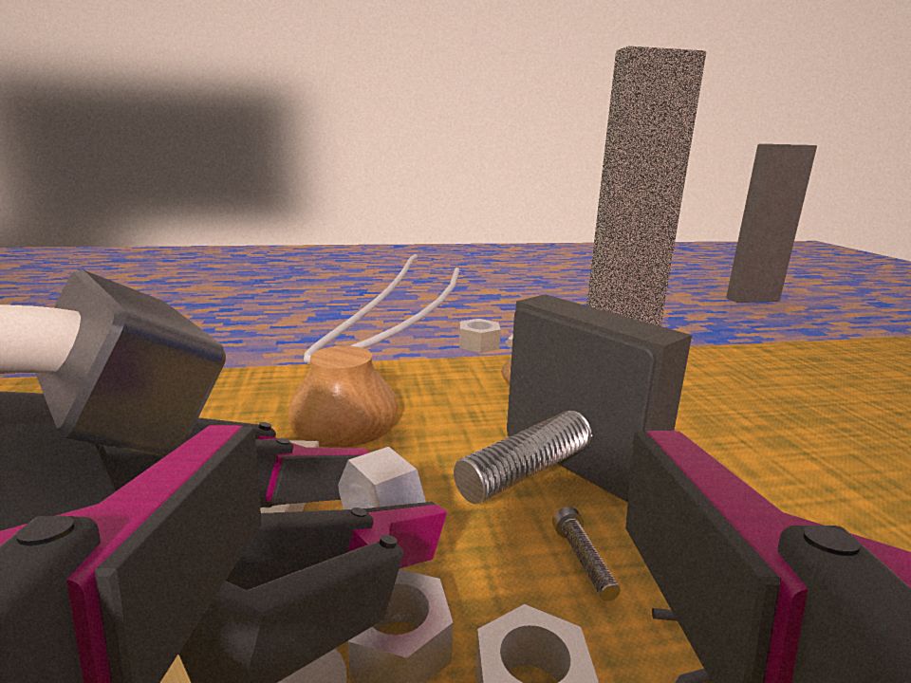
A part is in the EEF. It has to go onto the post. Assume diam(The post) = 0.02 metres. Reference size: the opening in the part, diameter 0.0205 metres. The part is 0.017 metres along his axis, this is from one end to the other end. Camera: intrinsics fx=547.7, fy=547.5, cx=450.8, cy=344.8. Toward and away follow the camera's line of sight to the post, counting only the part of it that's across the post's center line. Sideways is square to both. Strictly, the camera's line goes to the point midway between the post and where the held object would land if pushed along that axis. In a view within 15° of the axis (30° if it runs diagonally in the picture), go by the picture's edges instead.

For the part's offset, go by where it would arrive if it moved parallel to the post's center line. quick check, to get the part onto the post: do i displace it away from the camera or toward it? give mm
away from the camera, 3.4 mm
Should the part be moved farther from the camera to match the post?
Yes
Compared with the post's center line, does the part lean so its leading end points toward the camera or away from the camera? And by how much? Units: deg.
toward, 1°
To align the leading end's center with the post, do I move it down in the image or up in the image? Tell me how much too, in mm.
down, 6.2 mm
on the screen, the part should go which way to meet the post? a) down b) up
a
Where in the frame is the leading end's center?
(402, 495)
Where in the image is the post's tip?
(467, 481)
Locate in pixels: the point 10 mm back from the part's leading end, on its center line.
(378, 504)
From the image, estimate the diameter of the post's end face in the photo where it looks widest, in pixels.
45 px
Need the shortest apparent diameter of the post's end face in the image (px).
25 px
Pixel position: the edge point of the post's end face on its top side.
(458, 461)
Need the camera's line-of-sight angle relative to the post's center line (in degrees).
55°
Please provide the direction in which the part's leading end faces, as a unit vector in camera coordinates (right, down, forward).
[0.79, -0.17, 0.59]
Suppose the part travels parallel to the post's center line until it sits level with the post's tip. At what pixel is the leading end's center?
(465, 465)
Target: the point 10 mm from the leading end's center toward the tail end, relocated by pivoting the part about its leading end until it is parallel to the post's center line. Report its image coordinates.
(379, 505)
